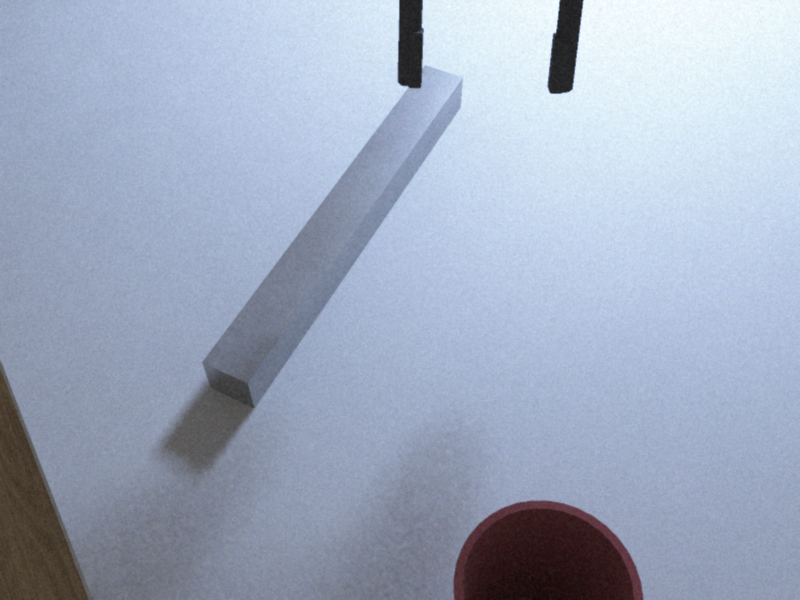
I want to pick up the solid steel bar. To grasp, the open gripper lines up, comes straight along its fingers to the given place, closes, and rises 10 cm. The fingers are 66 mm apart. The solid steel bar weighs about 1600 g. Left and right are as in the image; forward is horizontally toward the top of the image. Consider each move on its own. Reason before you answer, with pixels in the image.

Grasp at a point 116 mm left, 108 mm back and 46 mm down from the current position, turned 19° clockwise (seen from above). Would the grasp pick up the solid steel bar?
Open fingertips: (195, 287) and (314, 329)
Their height above the table: 66 mm
Way in: clear.
Between the pads: nothing. They close 41 mm short of it.
Answer: No

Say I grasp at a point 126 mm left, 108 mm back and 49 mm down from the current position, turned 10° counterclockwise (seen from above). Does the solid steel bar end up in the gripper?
Open fingertips: (166, 318) and (300, 305)
Their height above the table: 63 mm
Way in: clear.
Between the pads: nothing. They close 37 mm short of it.
Answer: No
